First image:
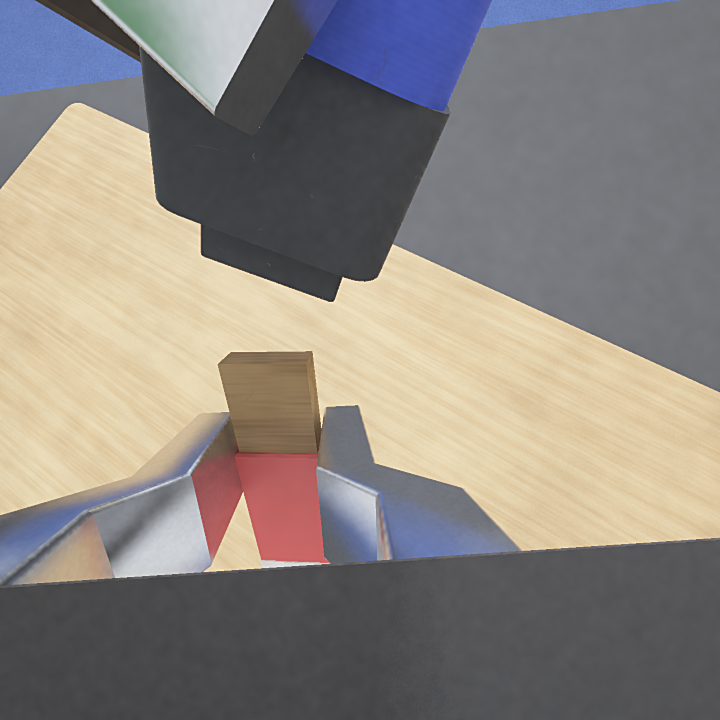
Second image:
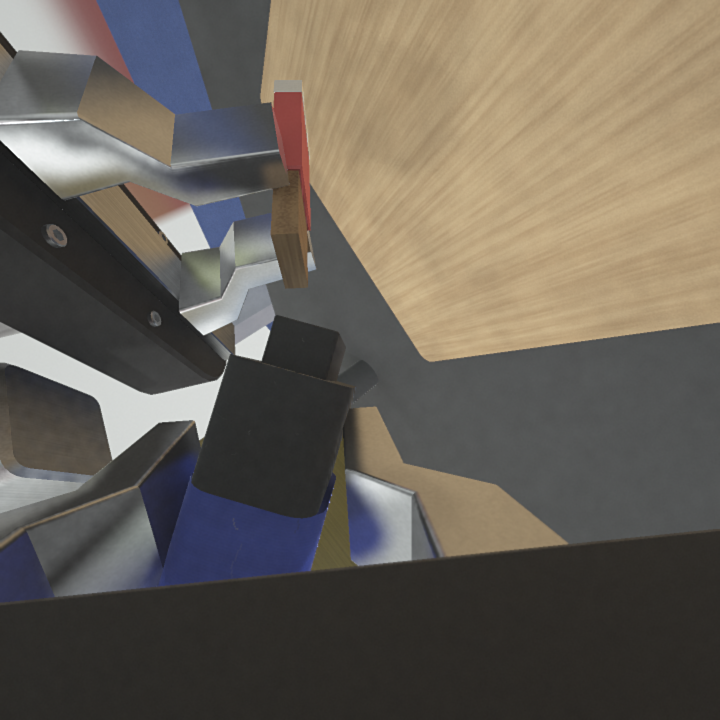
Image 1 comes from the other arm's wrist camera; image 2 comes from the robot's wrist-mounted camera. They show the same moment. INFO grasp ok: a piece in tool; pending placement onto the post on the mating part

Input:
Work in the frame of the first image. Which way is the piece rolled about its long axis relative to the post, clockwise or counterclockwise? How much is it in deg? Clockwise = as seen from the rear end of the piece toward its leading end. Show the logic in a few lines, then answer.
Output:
Across its leading end, its midline runs from (214, 240) to (339, 285)
Matched to the post, that would run from (214, 240) to (339, 285)
So it's rolled about 0°
Answer: 0 degrees

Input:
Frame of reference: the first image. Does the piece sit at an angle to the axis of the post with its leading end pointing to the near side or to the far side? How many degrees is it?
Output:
28 degrees to the far side

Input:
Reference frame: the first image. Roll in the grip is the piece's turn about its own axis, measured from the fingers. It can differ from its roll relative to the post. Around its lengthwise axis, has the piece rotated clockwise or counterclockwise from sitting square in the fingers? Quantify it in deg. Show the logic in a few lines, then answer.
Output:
Across its leading end, its midline runs from (214, 240) to (339, 285)
Square in the fingers, that would run from (217, 238) to (338, 288)
So it's rolled about 4° counterclockwise
Answer: 4 degrees counterclockwise

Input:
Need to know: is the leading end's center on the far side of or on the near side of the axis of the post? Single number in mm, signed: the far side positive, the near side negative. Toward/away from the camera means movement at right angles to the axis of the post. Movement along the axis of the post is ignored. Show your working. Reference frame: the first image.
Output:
The first image: leading end at (278, 263), post at (266, 357)
The second image: leading end at (316, 332), post at (291, 263)
Let g be the gap along the axis, d the offset away from the first image's camera, and s the offset to the right in the first image
s ≈ 5.8 mm
In the first image it looks 19.1 mm out along the axis: 0.92 g + 0.38 d - 0.02 s = 19.1
In the second image it looks 6.3 mm across the axis (right is positive): 0.86 d + 0.5 s = 6.3
Solving: g = 19.3 mm, d = 4.0 mm
Answer: 4.0

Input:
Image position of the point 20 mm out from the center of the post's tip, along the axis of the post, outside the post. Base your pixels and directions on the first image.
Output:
(249, 264)

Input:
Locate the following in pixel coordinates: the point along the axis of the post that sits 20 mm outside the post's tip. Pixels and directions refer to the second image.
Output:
(290, 328)

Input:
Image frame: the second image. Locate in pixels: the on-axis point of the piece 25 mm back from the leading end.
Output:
(287, 432)

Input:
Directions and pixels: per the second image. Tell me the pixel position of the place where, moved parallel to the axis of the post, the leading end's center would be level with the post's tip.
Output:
(314, 273)

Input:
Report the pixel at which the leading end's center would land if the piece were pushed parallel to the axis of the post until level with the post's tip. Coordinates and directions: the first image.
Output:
(291, 347)
